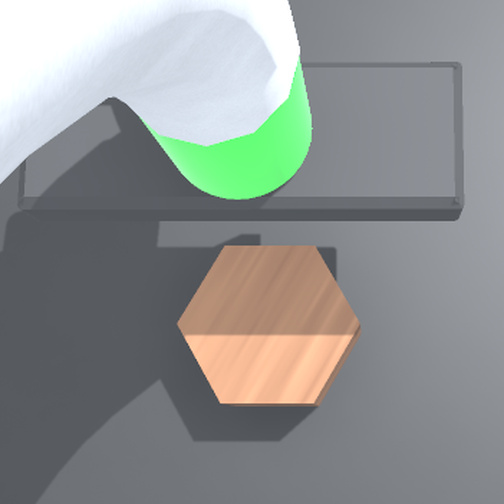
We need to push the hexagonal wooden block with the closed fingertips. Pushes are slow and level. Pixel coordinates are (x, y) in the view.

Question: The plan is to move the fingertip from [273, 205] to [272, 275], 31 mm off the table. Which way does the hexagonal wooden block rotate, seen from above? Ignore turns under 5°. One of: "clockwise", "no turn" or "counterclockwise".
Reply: no turn
